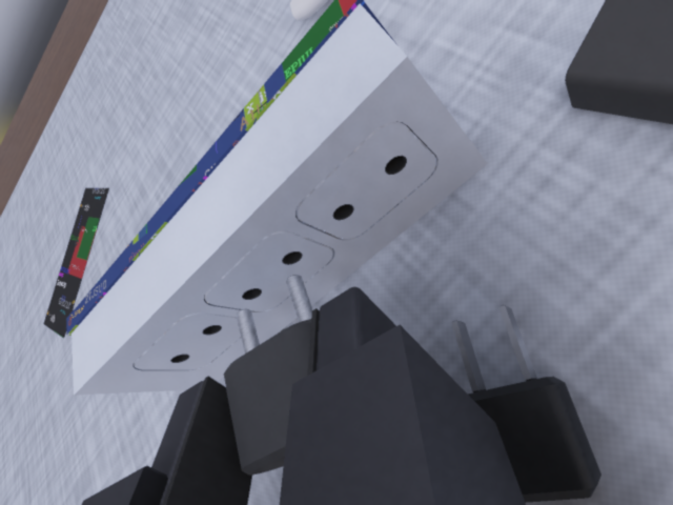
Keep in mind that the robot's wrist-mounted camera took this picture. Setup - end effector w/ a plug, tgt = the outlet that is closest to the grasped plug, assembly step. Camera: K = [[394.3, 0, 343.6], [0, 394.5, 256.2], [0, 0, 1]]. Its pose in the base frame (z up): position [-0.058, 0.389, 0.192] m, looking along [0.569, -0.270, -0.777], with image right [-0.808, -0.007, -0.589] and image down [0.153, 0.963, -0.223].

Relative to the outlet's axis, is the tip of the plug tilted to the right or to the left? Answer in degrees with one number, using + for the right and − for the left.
3

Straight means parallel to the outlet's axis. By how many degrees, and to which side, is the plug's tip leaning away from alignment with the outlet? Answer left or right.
3 degrees, right

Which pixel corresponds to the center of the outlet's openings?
[271, 276]

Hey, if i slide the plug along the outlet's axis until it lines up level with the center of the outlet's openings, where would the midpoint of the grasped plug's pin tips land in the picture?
[258, 266]

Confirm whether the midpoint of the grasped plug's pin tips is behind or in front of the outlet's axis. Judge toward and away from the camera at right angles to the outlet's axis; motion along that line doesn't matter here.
in front

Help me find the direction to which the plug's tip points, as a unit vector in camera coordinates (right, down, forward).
[-0.33, -0.81, 0.49]

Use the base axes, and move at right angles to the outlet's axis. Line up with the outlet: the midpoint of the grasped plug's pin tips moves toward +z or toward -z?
-z

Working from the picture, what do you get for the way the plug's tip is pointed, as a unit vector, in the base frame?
[0.42, -0.91, 0.00]

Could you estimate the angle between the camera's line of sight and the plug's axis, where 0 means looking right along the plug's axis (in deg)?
63°

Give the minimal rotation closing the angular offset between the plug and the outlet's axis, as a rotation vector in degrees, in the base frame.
[0, 0, 4]

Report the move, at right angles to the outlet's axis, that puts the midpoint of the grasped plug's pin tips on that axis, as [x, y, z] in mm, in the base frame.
[2.2, 1.2, -7.5]

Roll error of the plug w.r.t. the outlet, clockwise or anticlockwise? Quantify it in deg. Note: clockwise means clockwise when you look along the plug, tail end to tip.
clockwise, 5°

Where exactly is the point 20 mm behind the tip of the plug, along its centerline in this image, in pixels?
[286, 364]

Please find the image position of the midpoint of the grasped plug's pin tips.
[267, 295]
